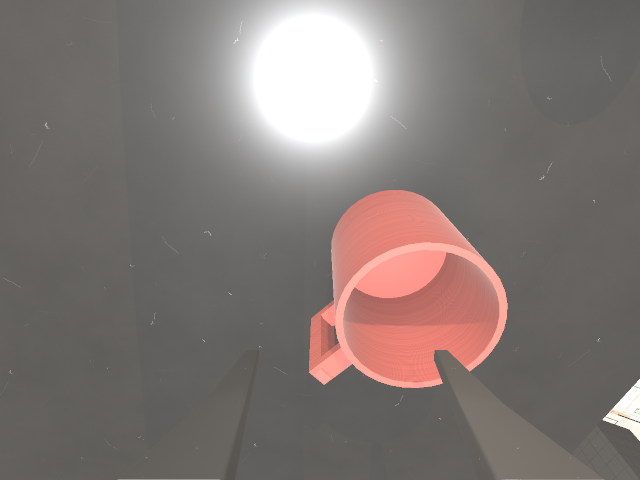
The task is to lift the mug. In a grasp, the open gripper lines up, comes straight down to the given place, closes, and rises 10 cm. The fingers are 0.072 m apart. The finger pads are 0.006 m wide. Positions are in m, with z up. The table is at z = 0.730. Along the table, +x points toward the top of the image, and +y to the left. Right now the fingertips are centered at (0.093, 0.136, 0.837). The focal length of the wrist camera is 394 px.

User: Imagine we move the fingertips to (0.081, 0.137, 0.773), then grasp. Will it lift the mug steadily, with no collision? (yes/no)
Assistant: yes

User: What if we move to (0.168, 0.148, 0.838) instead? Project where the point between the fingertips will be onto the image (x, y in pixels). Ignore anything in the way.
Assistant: (316, 176)

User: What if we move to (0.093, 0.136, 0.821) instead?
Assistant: (344, 331)

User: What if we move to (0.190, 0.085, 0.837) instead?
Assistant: (515, 107)

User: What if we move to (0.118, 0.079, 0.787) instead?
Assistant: (454, 250)
